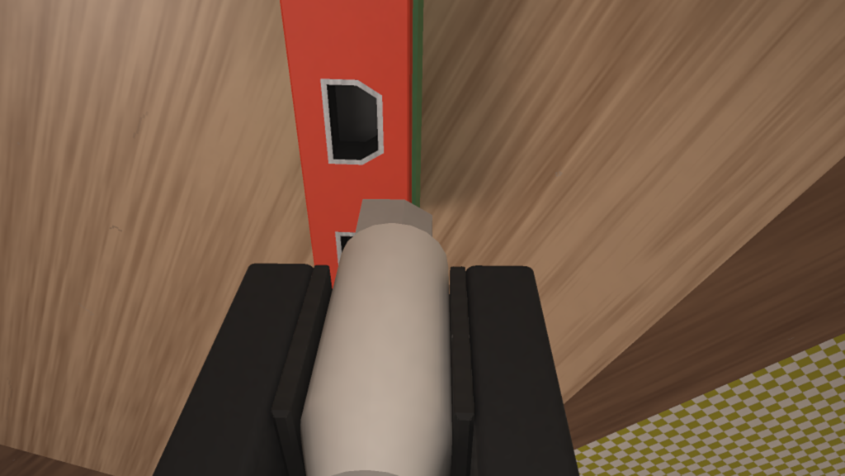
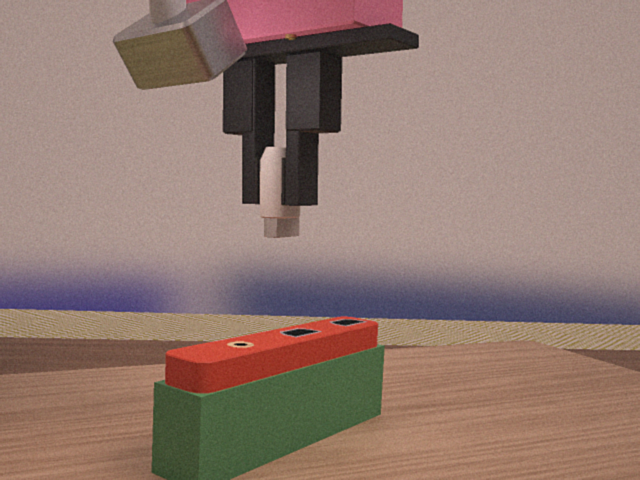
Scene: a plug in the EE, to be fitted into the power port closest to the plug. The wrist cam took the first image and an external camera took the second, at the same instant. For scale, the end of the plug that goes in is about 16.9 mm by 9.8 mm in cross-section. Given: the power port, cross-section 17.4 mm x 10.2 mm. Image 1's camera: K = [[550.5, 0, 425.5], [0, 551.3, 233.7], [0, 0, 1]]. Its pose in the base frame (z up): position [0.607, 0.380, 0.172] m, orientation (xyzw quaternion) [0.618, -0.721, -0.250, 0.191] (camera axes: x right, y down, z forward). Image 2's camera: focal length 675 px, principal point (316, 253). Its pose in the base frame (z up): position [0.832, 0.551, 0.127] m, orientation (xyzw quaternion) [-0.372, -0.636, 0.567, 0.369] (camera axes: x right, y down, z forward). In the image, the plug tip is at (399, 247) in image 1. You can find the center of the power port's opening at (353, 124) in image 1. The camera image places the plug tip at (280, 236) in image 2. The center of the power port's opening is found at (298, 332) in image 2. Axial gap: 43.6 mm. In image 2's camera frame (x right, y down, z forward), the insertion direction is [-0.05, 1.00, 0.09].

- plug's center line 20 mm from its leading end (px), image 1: (389, 345)
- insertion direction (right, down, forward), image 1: [0.03, -0.60, 0.80]
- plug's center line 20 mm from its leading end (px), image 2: (280, 193)
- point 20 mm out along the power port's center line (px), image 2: (300, 289)
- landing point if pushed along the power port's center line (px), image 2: (276, 328)
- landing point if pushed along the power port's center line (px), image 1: (414, 121)
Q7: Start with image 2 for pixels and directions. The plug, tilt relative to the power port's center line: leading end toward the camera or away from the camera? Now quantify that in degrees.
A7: 1.1° away
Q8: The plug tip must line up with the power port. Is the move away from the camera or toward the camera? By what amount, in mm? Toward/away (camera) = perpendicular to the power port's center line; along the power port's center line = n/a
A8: 7.3 mm toward
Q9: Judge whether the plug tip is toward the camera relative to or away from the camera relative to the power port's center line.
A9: away
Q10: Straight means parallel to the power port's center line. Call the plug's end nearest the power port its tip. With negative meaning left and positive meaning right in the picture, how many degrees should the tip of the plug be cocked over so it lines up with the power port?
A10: -1.8°
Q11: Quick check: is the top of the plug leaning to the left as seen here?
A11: Yes.
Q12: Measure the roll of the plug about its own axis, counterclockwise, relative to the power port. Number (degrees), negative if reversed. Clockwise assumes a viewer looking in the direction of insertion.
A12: 1.4
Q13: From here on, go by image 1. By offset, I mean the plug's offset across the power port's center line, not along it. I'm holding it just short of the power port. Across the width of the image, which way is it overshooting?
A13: To the right.
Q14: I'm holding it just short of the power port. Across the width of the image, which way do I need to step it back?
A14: To the left.
